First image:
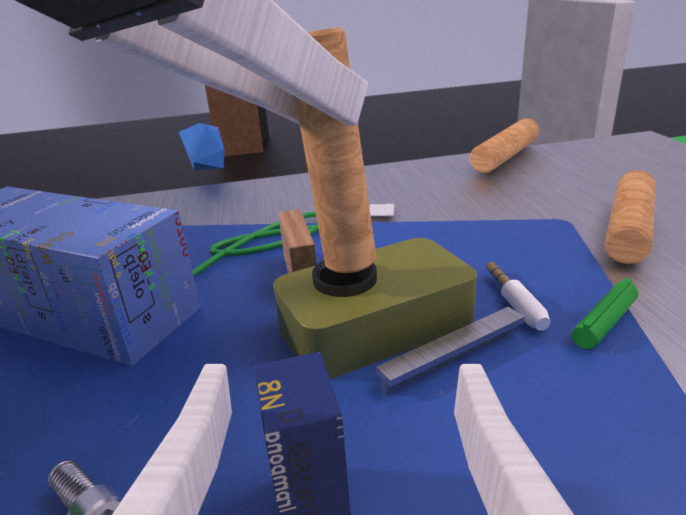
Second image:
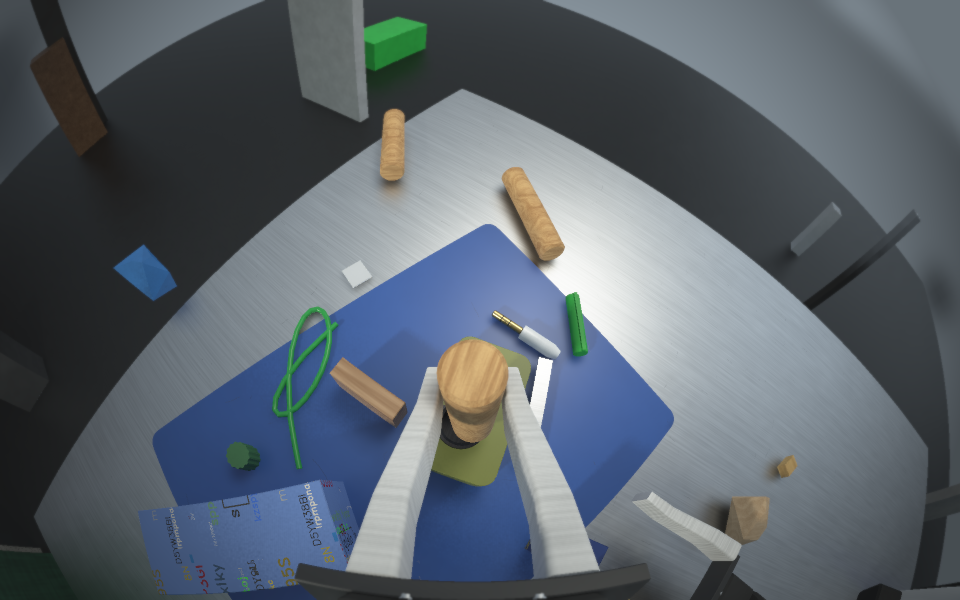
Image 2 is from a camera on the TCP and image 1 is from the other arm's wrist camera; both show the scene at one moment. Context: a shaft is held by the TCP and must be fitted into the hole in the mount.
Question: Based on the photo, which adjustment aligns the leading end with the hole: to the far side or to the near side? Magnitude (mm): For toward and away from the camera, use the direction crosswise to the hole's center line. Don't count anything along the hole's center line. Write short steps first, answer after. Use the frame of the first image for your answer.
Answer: Leading end at (351, 263), hole at (344, 270)
Gap along the axis ≈ 7.1 mm
Pushed straight in, it lands at (351, 274)
Its miss has a component of 4.9 px to the near side
Scale that way ≈ 0.93 px/mm
Offset = 4.9 / 0.93 = 5.3 mm
Answer: 5.3 mm to the far side

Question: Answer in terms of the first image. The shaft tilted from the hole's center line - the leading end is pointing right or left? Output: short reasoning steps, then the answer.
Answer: Leading end at (351, 263)
50 mm back along its center line: (336, 170)
If it were straight, that would be at (345, 172)
The difference has a component of 8.9 px left
At about 2.06 px/mm, that's 8.9 / 2.06 = 4.3 mm
Its back end leans asin(4.3 / 50) = 5° that way, so its leading end points right
Answer: right

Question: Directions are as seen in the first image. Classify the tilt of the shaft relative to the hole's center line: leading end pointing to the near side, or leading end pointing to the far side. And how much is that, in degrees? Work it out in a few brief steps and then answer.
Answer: If it were straight, the shaft would be seen about 61° from end-on
It's seen about 66° from end-on
Its back end leans 66 - 61 = 5° to the far side, so its leading end points to the near side
Answer: 5° to the near side

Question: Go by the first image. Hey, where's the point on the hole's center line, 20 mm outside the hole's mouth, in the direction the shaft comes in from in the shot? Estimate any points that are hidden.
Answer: (341, 237)

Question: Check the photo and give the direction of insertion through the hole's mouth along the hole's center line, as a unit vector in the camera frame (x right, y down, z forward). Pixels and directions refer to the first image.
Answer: [0.06, 0.88, 0.47]

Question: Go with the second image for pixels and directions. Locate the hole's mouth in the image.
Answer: (461, 423)

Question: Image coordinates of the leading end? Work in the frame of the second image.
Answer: (472, 422)

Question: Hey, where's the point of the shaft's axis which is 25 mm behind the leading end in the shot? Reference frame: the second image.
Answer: (472, 415)

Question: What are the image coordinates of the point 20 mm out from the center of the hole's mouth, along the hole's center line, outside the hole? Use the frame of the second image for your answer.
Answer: (464, 417)

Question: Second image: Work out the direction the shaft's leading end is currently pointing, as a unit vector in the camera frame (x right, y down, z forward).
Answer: [0.00, 0.49, 0.87]

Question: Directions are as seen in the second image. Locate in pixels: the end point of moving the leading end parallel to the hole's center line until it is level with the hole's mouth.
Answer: (471, 424)

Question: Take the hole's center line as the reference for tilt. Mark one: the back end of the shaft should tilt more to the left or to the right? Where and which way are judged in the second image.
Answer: right

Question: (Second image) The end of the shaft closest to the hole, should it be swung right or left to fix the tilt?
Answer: It should be swung left.
